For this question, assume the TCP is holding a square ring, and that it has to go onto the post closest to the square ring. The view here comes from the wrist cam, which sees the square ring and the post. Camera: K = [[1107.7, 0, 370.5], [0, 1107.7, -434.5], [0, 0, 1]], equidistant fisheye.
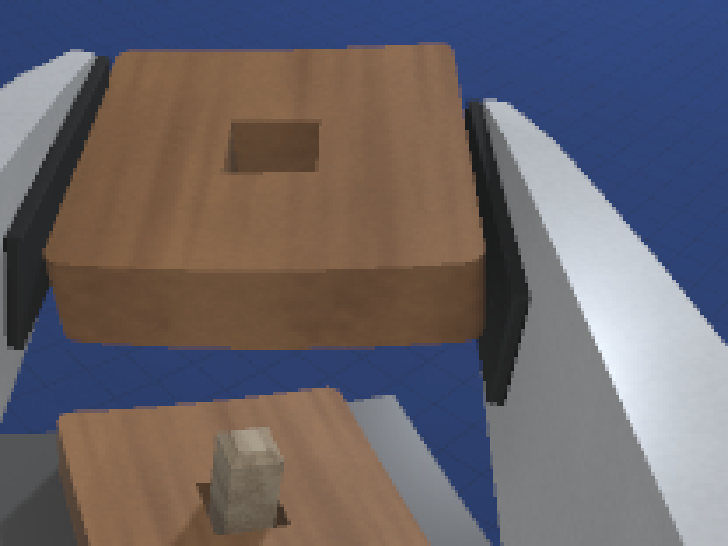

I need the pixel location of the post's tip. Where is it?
[250, 441]
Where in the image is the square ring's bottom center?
[281, 223]
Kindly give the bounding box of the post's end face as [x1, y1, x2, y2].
[230, 428, 271, 453]
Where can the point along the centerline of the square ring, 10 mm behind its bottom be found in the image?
[273, 156]
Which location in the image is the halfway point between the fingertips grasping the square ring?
[283, 130]
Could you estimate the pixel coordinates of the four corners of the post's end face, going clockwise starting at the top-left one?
[230, 432], [261, 428], [271, 449], [239, 453]
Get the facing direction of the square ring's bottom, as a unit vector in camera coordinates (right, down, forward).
[0.05, 0.99, 0.10]
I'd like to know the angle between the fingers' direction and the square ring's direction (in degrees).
84 degrees
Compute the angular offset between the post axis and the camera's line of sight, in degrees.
43 degrees
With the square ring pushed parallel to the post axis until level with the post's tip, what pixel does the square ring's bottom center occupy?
[254, 422]
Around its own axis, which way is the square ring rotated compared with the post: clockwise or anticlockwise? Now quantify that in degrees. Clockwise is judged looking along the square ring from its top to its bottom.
Clockwise, 21 degrees
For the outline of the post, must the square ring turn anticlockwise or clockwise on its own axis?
Anticlockwise
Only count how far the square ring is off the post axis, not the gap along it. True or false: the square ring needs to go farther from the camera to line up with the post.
False
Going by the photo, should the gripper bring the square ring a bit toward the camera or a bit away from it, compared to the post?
A bit toward the camera, 4 mm.
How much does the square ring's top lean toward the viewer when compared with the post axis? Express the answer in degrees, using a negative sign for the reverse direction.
+5
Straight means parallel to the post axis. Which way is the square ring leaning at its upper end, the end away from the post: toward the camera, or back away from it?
Toward the camera
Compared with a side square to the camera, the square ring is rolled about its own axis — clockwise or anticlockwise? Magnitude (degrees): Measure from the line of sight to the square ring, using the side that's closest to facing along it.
Clockwise, 7 degrees
